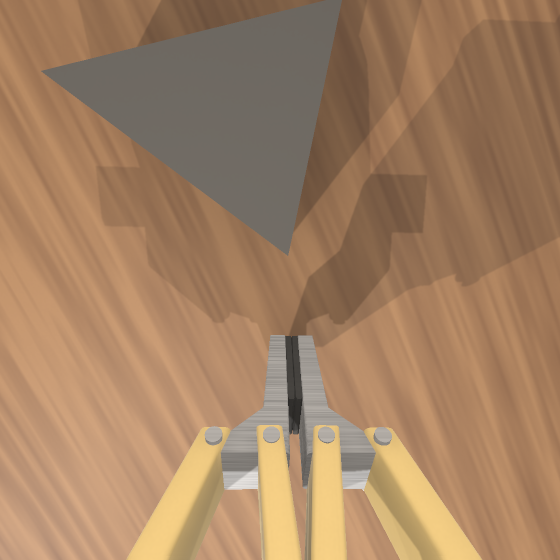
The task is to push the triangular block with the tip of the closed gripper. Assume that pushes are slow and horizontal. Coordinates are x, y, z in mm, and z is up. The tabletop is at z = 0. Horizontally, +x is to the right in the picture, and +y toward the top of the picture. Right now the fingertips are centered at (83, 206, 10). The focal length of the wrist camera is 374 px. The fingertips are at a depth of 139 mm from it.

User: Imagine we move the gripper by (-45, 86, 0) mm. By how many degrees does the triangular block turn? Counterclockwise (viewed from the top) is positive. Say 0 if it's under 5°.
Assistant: -15

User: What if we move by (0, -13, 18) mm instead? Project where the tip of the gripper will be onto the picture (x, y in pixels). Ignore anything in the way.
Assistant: (293, 411)
